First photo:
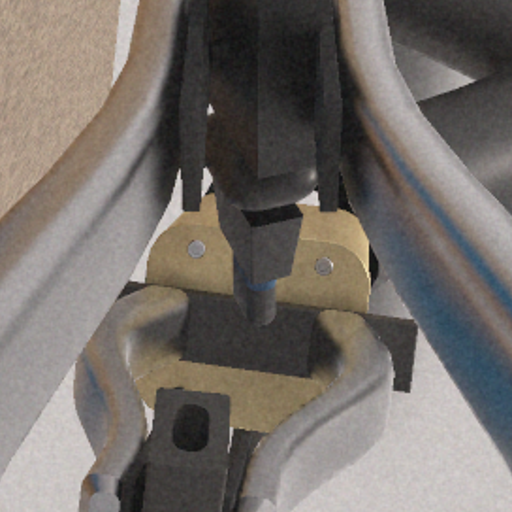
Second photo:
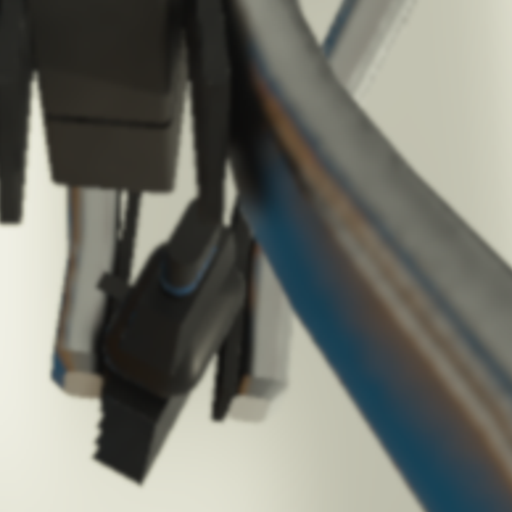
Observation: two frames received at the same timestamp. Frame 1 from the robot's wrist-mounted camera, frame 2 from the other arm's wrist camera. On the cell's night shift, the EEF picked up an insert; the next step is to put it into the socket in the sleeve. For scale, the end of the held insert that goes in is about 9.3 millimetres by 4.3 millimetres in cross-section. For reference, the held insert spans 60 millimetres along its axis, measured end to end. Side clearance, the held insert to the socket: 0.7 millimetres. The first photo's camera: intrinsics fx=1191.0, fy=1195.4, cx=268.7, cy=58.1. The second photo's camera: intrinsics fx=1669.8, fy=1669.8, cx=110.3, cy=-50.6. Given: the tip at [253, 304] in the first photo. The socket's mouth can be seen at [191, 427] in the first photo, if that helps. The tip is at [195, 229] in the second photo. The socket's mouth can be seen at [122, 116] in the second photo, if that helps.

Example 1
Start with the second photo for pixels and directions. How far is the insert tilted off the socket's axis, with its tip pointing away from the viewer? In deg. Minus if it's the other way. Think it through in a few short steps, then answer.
Tip at [195, 229]
50 mm back along its center line: [159, 384]
If it were straight, that would be at [200, 424]
The difference has a component of 40.1 px away from the viewer
At about 6.98 px/mm, that's 40.1 / 6.98 = 5.7 mm
Its rear end leans asin(5.7 / 50) = 7° that way, so its tip points toward the viewer
=> -7
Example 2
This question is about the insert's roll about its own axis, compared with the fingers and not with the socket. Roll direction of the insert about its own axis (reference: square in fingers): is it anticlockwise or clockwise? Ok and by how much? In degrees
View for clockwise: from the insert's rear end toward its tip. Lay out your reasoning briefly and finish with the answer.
Across its tip, its midline runs from [178, 220] to [211, 237]
Square in the fingers, that would run from [176, 226] to [213, 232]
So it's rolled about 21° anticlockwise
=> anticlockwise, 21°
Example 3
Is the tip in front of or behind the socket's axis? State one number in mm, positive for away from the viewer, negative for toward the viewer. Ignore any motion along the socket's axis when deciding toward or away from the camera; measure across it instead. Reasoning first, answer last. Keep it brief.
Tip at [195, 229], socket at [122, 116]
Gap along the axis ≈ 26.2 mm
Pushed straight in, it lands at [191, 90]
Its miss has a component of 21.8 px away from the viewer
Scale that way ≈ 8.35 px/mm
Offset = 21.8 / 8.35 = 2.6 mm
=> 2.6
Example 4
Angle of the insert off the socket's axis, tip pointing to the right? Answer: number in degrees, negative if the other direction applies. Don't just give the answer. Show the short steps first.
Tip at [195, 229]
50 mm back along its center line: [159, 384]
If it were straight, that would be at [200, 424]
The difference has a component of 39.0 px to the left
At about 7.44 px/mm, that's 39.0 / 7.44 = 5.2 mm
Its rear end leans asin(5.2 / 50) = 6° that way, so its tip points to the right
=> 6
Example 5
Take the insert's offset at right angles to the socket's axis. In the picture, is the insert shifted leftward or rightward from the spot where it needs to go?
It's shifted rightward.
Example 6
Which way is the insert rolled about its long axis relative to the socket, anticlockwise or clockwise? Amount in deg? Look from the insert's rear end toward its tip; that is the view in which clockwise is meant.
anticlockwise, 21°
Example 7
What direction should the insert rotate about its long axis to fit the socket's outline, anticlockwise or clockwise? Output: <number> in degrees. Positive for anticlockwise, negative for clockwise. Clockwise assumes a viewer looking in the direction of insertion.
-21
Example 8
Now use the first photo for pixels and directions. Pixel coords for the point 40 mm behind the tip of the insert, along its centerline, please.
[255, 59]
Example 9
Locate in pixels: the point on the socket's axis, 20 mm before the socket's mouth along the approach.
[205, 320]
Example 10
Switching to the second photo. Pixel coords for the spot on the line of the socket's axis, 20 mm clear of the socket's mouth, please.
[131, 223]
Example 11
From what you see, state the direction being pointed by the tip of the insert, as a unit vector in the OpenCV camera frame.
[0.06, -0.56, -0.83]
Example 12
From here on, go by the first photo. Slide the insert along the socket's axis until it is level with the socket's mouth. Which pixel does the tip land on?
[232, 448]
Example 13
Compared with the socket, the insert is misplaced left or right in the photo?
Right
